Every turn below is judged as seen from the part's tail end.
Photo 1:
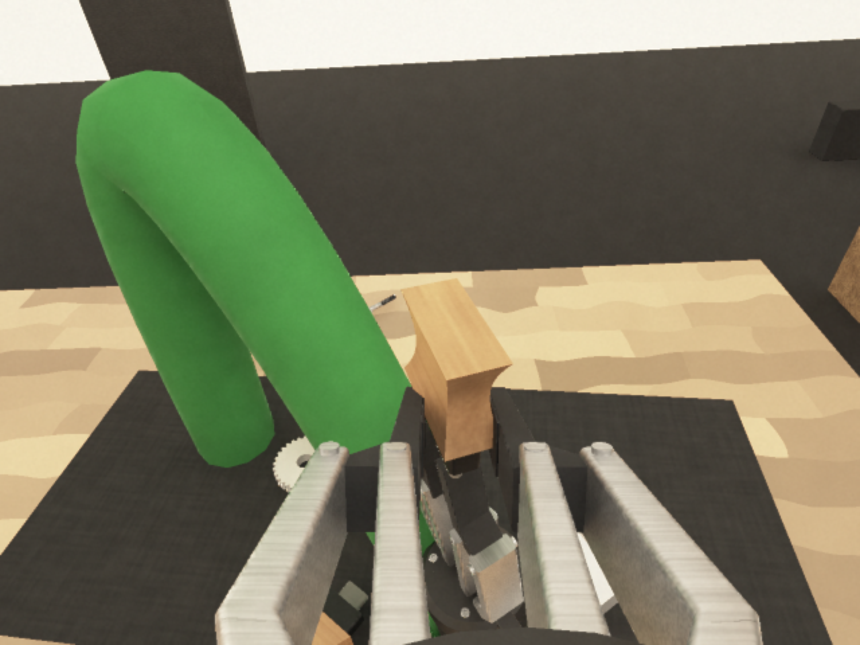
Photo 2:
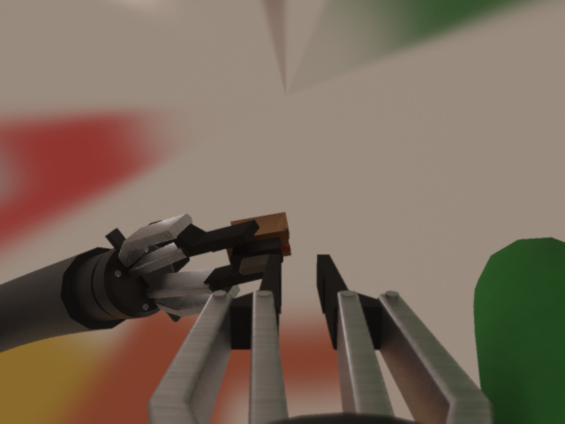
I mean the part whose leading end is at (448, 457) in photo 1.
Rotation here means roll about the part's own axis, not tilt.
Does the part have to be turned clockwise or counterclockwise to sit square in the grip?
clockwise
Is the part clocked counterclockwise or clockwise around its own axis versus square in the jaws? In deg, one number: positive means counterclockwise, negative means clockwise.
19
